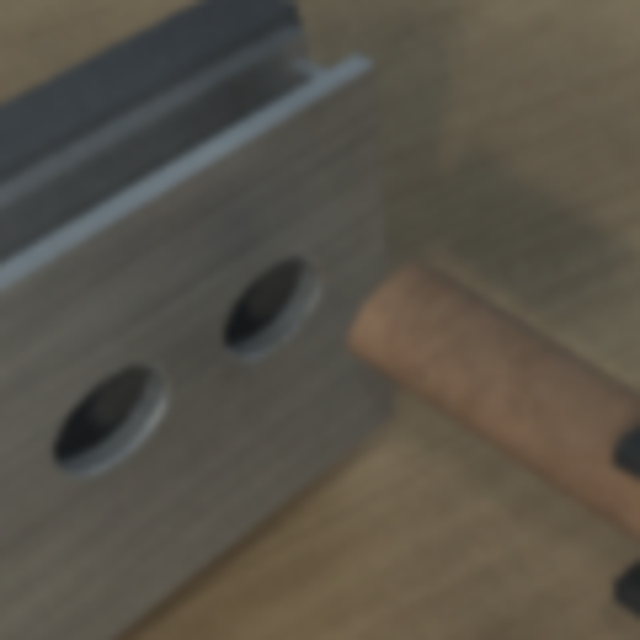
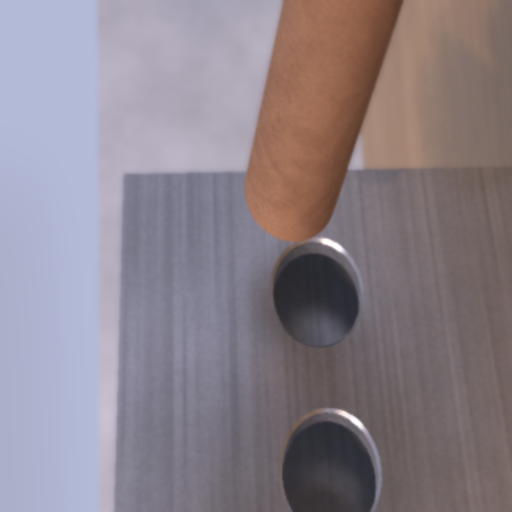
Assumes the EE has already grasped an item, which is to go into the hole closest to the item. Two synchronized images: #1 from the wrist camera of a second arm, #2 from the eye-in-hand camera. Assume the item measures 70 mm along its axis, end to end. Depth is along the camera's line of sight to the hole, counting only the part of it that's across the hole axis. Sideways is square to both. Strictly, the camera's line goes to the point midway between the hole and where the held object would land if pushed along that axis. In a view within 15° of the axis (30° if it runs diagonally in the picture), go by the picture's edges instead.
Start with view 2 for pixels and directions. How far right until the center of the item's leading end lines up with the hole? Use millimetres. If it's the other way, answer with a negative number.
5

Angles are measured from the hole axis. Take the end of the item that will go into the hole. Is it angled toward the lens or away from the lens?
Toward the lens

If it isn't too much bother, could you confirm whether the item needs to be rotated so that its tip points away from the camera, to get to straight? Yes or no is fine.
Yes

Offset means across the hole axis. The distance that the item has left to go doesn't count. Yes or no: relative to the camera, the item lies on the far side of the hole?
Yes

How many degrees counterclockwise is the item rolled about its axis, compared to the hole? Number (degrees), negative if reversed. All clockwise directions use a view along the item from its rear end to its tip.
-5

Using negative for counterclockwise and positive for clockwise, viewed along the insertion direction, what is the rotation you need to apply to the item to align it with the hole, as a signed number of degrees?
-5°
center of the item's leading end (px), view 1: x=389, y=307
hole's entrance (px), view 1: x=273, y=307
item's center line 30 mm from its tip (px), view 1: x=560, y=415
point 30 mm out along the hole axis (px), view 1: x=423, y=397
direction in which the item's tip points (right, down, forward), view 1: [-0.78, -0.43, 0.45]
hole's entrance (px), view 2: x=316, y=291
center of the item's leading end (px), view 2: x=290, y=191
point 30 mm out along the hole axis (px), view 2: x=325, y=178
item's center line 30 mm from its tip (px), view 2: x=333, y=33
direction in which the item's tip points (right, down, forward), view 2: [-0.25, 0.53, 0.81]
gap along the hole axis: 17 mm
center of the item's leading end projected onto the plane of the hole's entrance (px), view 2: x=288, y=251
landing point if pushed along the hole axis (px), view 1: x=308, y=261
